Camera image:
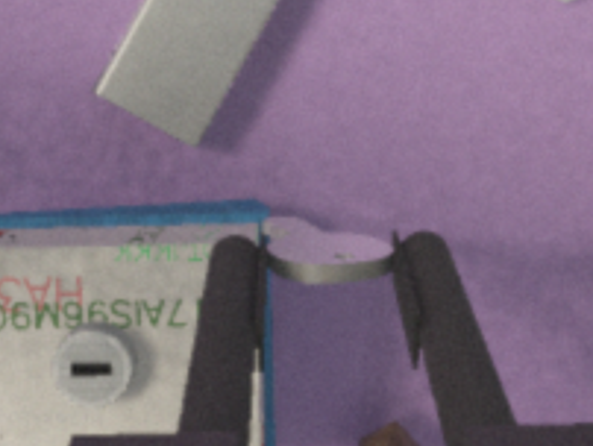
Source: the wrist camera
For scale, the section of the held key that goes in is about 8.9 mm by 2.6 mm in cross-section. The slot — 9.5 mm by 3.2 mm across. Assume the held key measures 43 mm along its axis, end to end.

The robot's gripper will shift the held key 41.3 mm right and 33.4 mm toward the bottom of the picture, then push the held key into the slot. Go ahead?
No. That move goes the wrong way. Swing the held key's rear end 20° left and 3° toward the top of the picture, pivoting on its leading end. Shift the held key 41.3 mm left and 33.4 mm toward the bottom of the picture. Then guide it straight in.
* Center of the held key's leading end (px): x=275, y=222
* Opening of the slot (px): x=91, y=369
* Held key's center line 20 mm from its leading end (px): x=307, y=243
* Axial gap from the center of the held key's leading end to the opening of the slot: 0.7 mm
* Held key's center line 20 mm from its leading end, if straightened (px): x=273, y=238
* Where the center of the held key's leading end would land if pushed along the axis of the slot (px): x=275, y=222
